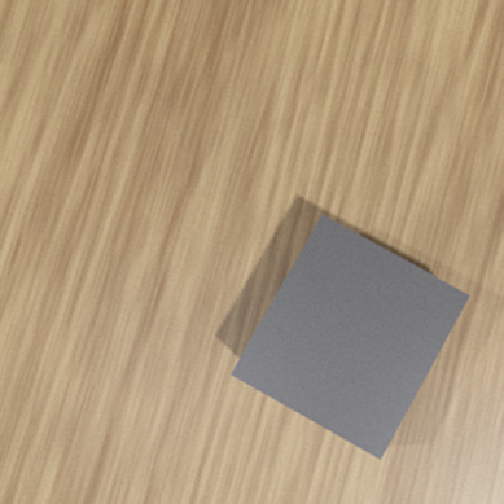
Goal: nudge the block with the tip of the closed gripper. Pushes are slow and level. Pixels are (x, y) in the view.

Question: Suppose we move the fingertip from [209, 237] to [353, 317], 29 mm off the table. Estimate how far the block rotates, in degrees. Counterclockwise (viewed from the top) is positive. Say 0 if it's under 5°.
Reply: -22

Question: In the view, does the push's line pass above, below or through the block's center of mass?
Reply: Above it
